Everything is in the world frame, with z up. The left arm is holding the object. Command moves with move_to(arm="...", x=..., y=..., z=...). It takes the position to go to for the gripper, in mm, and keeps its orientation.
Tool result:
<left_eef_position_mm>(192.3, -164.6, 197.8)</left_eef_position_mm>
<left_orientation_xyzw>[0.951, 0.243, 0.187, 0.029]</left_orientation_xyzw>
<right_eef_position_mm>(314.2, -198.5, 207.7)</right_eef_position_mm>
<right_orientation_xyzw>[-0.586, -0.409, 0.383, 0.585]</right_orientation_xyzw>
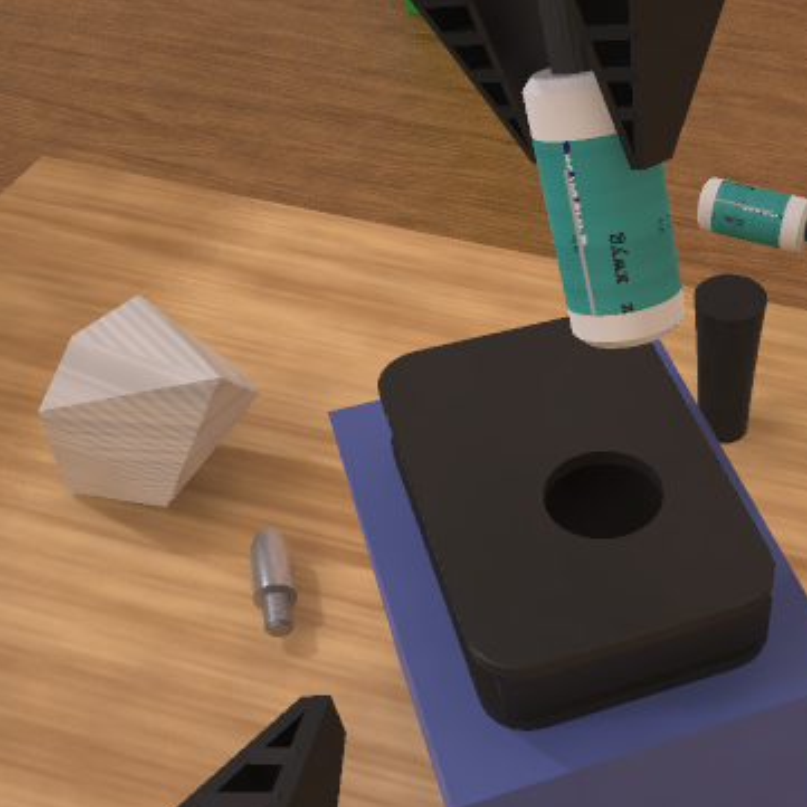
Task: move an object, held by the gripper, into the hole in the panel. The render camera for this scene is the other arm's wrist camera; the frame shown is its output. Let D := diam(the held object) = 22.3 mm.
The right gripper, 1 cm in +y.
move_to(arm="right", x=314.2, y=-188.5, z=207.7)
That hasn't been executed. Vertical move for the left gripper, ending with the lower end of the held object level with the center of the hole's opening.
move_to(arm="left", x=192.3, y=-164.6, z=158.8)
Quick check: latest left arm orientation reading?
[0.951, 0.243, 0.187, 0.029]
